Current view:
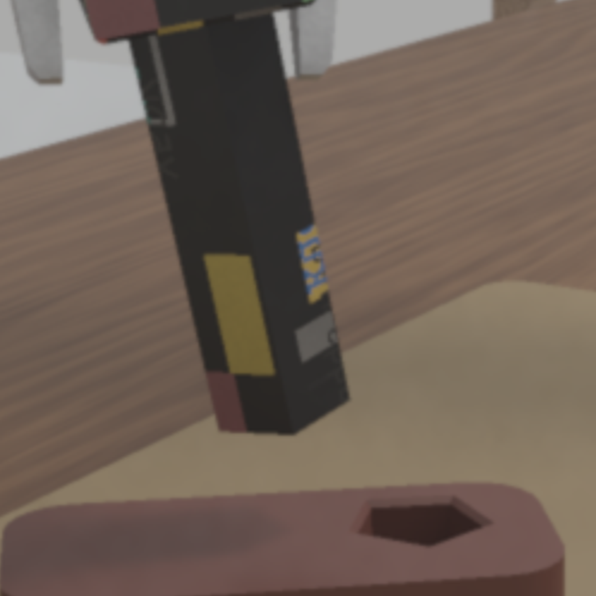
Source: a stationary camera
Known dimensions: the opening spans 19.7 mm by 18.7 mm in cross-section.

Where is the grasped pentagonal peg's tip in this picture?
(281, 407)
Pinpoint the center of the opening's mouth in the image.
(418, 518)
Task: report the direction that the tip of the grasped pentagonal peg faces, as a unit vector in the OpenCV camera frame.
[0.09, 0.88, 0.47]
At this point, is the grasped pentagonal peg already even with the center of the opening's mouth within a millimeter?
no
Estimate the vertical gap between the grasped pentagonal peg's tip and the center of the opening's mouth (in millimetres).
18.9 mm
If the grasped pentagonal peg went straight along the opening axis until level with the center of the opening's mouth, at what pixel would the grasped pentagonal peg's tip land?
(284, 528)
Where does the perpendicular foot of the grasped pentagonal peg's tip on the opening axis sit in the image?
(418, 400)
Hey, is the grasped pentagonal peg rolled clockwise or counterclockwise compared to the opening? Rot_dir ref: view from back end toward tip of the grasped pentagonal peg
counterclockwise
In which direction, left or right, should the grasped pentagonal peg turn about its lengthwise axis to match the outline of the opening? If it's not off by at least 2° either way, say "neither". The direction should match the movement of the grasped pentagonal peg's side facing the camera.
left
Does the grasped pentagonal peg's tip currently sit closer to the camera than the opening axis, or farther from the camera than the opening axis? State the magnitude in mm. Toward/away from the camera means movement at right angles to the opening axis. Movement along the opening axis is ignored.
closer, 2.8 mm
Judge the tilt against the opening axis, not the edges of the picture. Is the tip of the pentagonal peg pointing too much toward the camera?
No
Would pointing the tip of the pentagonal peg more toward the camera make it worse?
No
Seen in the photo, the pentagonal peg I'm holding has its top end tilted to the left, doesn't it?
Yes
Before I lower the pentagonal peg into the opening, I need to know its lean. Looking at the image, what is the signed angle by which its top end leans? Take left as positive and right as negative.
9°
